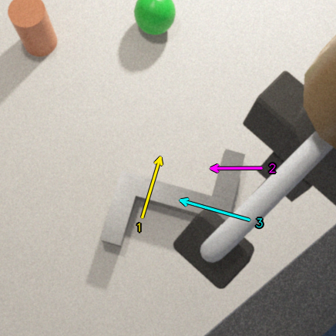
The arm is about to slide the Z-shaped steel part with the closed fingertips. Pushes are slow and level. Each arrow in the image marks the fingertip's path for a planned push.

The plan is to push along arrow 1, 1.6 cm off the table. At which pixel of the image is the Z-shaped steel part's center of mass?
[173, 198]

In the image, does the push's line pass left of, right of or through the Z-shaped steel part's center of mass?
Left of it

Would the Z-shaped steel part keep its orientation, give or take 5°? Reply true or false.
false
